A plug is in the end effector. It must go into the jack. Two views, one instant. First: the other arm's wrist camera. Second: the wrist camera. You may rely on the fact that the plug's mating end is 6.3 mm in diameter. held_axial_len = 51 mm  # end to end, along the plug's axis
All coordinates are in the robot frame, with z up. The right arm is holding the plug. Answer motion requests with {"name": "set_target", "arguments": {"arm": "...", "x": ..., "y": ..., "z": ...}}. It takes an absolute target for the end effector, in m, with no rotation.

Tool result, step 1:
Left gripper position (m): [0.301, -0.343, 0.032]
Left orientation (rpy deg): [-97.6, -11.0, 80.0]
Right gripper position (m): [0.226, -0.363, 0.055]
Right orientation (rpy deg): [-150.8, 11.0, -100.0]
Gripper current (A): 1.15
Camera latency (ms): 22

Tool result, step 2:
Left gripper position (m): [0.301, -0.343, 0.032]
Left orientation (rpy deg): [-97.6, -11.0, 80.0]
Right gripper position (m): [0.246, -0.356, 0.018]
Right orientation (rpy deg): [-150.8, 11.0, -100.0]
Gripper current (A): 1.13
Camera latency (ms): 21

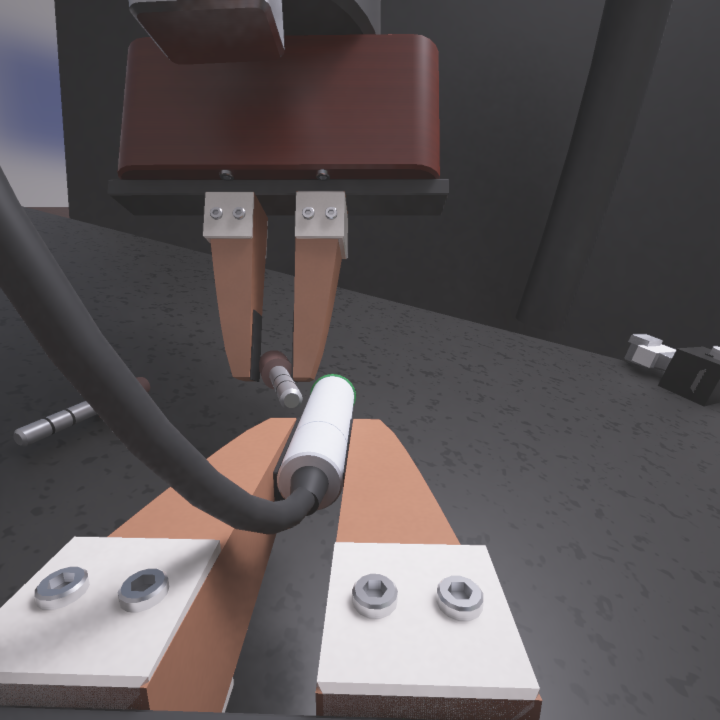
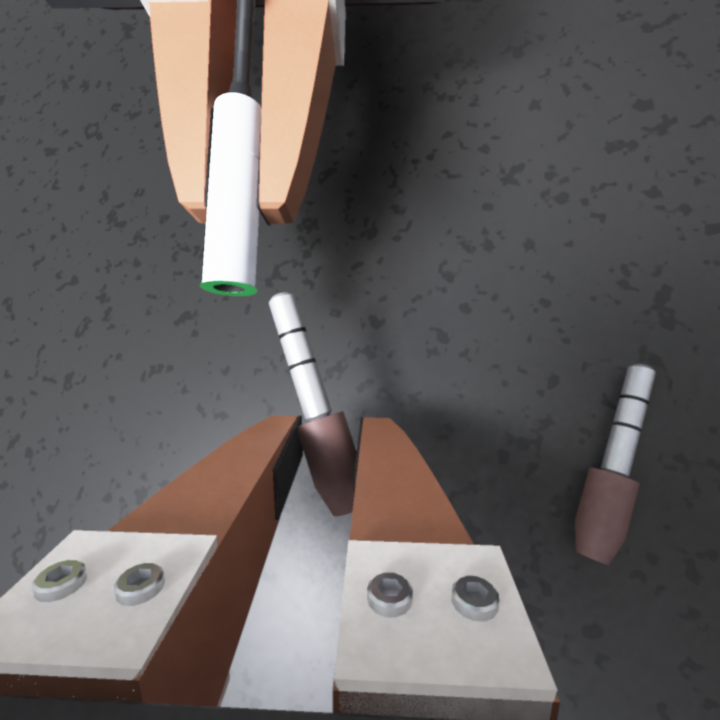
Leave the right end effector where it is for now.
{"name": "set_target", "arguments": {"arm": "right", "x": 0.246, "y": -0.356, "z": 0.018}}
